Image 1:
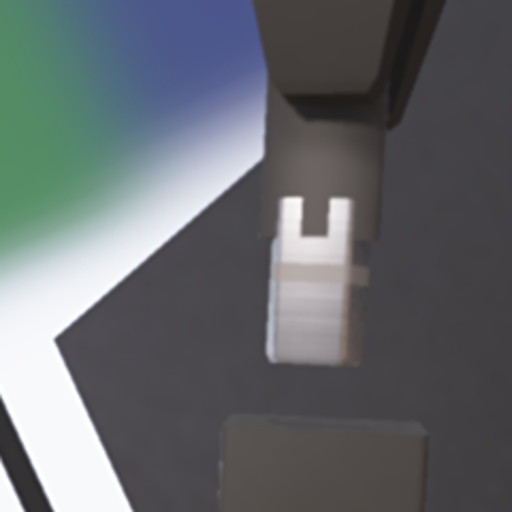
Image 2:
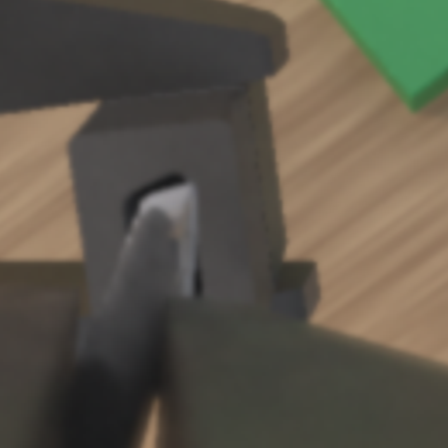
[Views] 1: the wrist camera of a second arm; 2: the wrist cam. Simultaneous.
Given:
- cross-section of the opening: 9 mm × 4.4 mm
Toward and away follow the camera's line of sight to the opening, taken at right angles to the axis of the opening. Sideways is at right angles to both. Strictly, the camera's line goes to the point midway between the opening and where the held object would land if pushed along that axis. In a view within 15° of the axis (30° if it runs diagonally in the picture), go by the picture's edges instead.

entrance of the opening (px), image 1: [324, 423]
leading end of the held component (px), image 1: [310, 363]
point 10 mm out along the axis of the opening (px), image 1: [330, 297]
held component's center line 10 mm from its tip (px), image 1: [318, 238]
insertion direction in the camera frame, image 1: [-0.04, 0.99, 0.12]
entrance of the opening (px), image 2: [163, 242]
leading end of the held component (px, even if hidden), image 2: [169, 240]
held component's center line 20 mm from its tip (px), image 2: [132, 343]
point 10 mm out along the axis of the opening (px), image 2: [140, 286]
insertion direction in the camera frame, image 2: [0.23, -0.20, 0.95]
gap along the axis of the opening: 4.7 mm
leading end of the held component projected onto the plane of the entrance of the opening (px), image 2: [178, 221]
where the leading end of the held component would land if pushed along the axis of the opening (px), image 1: [308, 421]
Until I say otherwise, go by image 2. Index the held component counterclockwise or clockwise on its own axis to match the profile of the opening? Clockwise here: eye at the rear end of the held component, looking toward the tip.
counterclockwise
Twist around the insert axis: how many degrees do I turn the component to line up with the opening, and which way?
11°, counterclockwise
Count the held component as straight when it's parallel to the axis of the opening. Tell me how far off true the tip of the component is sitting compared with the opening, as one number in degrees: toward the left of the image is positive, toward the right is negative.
2°
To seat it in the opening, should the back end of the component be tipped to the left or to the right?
left
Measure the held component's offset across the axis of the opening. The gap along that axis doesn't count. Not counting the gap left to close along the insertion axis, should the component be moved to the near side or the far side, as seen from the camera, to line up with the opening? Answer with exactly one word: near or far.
far
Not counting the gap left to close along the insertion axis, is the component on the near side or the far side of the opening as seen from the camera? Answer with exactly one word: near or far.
near
